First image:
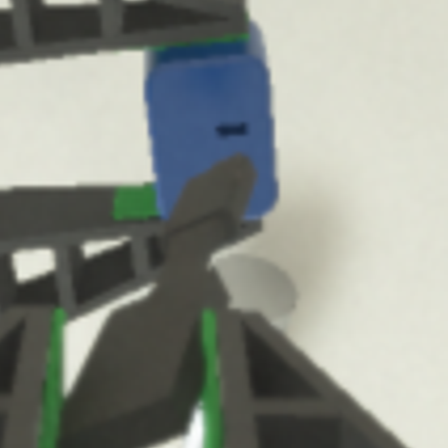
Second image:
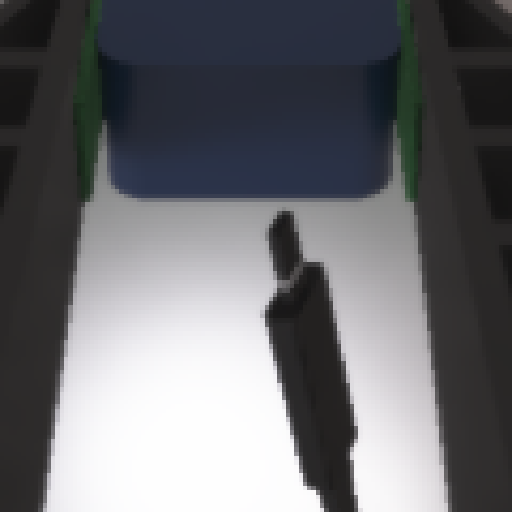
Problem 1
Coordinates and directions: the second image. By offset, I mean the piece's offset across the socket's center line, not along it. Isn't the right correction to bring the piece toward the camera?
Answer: No
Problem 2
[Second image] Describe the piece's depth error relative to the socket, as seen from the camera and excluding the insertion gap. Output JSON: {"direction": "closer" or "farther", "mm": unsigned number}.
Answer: {"direction": "closer", "mm": 1.0}
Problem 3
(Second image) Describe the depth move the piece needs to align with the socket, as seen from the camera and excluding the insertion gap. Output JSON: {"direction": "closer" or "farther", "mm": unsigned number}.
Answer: {"direction": "farther", "mm": 1.0}
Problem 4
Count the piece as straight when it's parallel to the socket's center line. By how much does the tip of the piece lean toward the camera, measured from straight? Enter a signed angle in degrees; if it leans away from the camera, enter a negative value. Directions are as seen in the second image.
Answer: -8°
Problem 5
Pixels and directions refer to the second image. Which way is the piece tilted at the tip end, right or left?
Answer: Left
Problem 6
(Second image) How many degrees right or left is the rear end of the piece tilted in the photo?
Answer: 11° right.
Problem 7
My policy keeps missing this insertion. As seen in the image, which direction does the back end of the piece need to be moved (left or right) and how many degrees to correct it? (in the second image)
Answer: Left, 11 degrees
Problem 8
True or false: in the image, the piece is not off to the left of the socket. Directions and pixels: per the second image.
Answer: True
